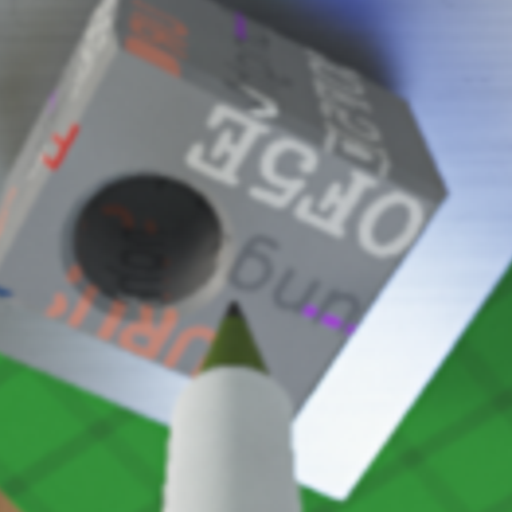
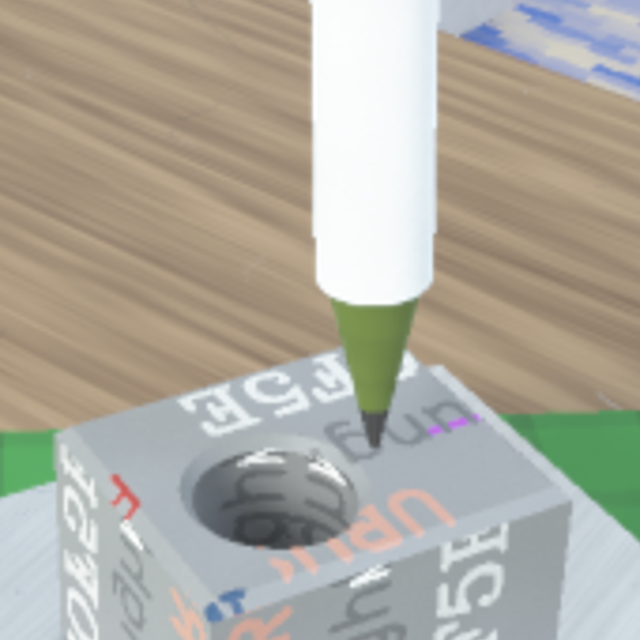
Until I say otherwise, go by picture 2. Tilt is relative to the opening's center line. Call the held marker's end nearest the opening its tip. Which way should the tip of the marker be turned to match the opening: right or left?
Left
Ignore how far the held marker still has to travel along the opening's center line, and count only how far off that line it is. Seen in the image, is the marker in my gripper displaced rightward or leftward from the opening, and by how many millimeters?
Rightward, 13 mm
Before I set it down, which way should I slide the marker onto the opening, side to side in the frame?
Left
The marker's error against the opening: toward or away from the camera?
Away
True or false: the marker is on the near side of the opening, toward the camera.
False
